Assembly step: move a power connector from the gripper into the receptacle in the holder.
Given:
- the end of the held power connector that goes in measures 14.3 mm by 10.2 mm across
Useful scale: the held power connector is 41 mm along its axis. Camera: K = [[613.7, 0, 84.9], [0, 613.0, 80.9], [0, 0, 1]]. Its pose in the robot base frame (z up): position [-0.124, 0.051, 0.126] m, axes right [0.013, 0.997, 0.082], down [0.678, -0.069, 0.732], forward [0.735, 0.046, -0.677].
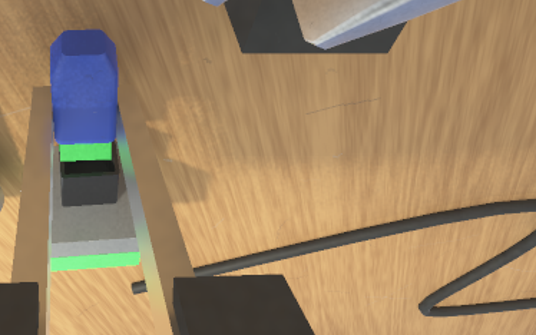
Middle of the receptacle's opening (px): (88, 158)
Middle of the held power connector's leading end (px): (85, 146)
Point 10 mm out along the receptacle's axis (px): (89, 137)
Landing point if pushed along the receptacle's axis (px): (84, 161)
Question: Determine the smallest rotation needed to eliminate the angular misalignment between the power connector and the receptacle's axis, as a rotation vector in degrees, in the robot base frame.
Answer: [0, 1, -1]
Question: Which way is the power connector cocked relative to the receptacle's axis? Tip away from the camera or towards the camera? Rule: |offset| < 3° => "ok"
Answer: ok
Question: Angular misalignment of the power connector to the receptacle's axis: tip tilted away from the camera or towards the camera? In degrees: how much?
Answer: Towards, 1°
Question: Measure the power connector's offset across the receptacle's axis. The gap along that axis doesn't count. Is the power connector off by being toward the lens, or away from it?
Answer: Toward the lens, 1.4 mm.
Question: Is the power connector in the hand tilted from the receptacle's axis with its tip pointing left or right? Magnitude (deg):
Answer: Right, 1°
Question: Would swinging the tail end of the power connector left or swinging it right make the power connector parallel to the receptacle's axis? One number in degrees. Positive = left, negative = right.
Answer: -1
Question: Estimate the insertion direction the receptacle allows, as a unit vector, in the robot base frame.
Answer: [1.00, -0.02, 0.00]
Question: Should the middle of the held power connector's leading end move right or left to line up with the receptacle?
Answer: Right
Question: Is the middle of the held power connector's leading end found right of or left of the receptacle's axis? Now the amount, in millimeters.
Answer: Left, 1.1 mm
